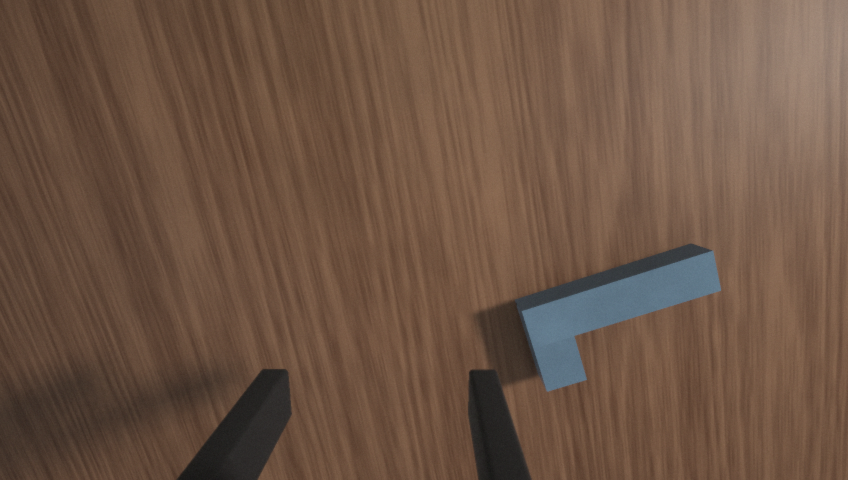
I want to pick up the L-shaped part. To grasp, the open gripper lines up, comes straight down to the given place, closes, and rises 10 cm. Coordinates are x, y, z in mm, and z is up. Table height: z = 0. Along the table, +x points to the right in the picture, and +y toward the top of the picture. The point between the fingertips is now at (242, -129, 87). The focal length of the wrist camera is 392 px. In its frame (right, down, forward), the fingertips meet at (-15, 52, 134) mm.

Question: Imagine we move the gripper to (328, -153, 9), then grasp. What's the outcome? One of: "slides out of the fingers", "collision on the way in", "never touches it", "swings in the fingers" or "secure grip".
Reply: secure grip
